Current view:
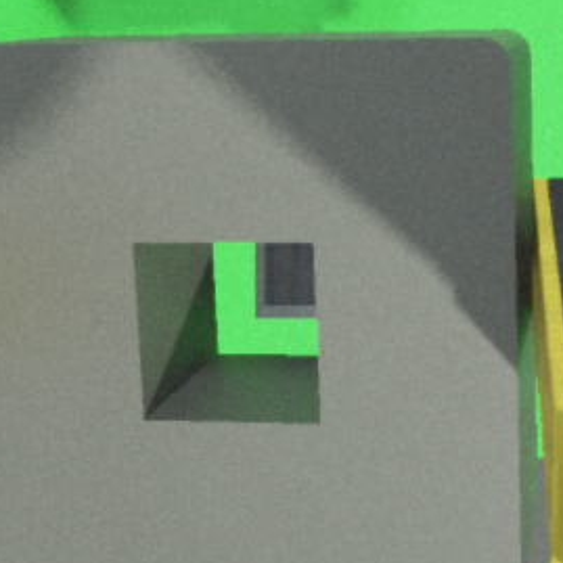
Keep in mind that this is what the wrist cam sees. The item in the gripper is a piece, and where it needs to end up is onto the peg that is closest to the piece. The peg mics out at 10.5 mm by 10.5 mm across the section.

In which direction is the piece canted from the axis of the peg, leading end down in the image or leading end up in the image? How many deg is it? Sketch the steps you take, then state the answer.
Leading end at (290, 278)
10 mm back along its center line: (259, 305)
If it were straight, that would be at (265, 285)
The difference has a component of 20.2 px down in the image
At about 10.97 px/mm, that's 20.2 / 10.97 = 1.8 mm
Its back end leans asin(1.8 / 10) = 10° that way, so its leading end points up in the image
So: up, 10 degrees

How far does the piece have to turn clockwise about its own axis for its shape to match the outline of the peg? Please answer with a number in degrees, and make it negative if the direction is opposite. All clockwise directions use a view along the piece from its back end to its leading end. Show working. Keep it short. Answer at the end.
Across its leading end, its midline runs from (279, 32) to (300, 512)
Matched to the peg, that would run from (279, 32) to (300, 512)
So it's rolled about 0°
So: 0

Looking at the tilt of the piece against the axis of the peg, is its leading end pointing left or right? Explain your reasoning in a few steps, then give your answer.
Leading end at (290, 278)
10 mm back along its center line: (259, 305)
If it were straight, that would be at (265, 285)
The difference has a component of 6.6 px left
At about 10.79 px/mm, that's 6.6 / 10.79 = 0.6 mm
Its back end leans asin(0.6 / 10) = 3° that way, so its leading end points right
So: right
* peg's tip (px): (297, 271)
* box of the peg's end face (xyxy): [264, 238, 331, 305]
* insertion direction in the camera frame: [0.06, 0.05, 1.00]
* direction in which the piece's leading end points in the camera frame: [0.12, -0.14, 0.98]
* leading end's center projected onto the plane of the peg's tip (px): (313, 272)
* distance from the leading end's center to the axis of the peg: 1.7 mm
